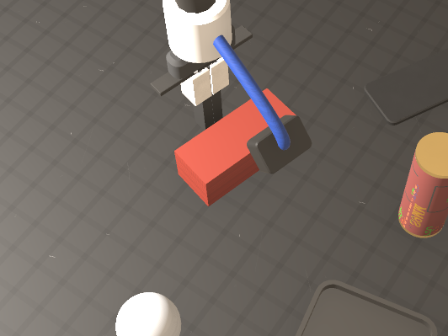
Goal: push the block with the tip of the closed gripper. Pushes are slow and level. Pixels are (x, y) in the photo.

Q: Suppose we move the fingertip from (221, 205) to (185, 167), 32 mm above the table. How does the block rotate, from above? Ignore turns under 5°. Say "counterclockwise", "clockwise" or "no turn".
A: clockwise
